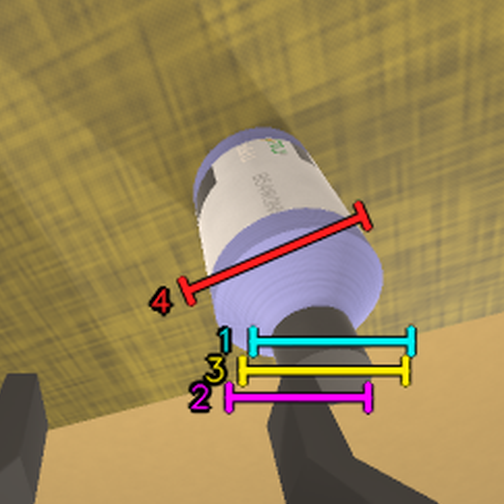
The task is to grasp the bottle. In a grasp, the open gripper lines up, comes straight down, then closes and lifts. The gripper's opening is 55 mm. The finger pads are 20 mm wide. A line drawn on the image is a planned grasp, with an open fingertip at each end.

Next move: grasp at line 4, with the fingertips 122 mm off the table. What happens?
The fingers miss it, and close on air.
